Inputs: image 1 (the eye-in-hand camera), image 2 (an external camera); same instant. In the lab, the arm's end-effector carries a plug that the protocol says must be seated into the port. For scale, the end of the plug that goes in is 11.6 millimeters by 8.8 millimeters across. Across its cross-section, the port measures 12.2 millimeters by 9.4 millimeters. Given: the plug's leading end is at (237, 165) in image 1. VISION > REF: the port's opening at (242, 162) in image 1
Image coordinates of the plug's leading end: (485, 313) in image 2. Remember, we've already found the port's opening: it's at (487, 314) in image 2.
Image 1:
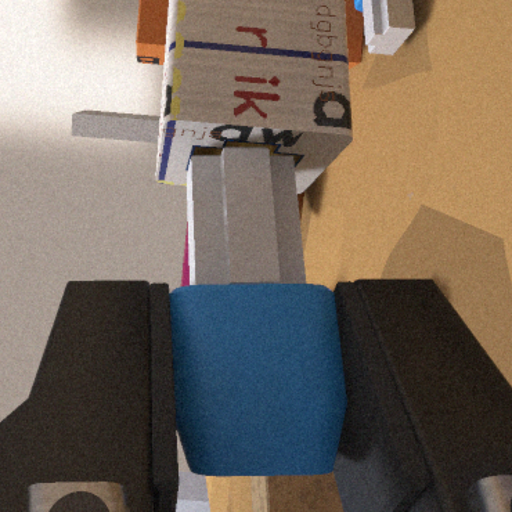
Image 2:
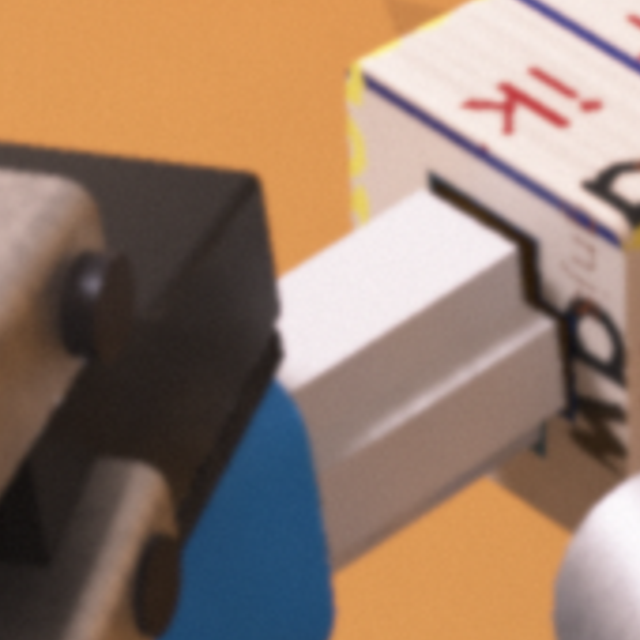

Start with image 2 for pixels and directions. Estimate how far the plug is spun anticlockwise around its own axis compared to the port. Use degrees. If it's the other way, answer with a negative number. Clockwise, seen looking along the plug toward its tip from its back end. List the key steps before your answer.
Across its tip, its midline runs from (472, 216) to (498, 407)
Matched to the port, that would run from (474, 217) to (496, 406)
So it's rolled about 1° anticlockwise
=> 1

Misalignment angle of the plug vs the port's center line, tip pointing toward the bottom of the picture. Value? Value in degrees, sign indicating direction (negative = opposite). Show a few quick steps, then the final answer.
Tip at (485, 313)
10 mm back along its center line: (324, 416)
If it were straight, that would be at (323, 402)
The difference has a component of 12.6 px toward the bottom of the picture
At about 21.62 px/mm, that's 12.6 / 21.62 = 0.6 mm
Its back end leans asin(0.6 / 10) = 3° that way, so its tip points toward the top of the picture
=> -3

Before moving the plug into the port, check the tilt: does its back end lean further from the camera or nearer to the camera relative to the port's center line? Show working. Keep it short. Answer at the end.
Tip at (485, 313)
10 mm back along its center line: (324, 416)
If it were straight, that would be at (323, 402)
The difference has a component of 6.0 px further from the camera
At about 10.69 px/mm, that's 6.0 / 10.69 = 0.6 mm
Its back end leans asin(0.6 / 10) = 3° that way, so its tip points nearer to the camera
=> Further
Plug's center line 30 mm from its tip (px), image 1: (255, 443)
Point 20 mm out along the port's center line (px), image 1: (239, 334)
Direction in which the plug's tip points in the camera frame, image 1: [-0.01, -0.94, 0.33]
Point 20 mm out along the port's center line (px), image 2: (159, 496)
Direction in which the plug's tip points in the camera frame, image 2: [0.75, -0.46, 0.47]
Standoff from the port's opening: 0.6 mm
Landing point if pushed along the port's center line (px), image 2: (494, 307)
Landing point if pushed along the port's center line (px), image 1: (237, 160)
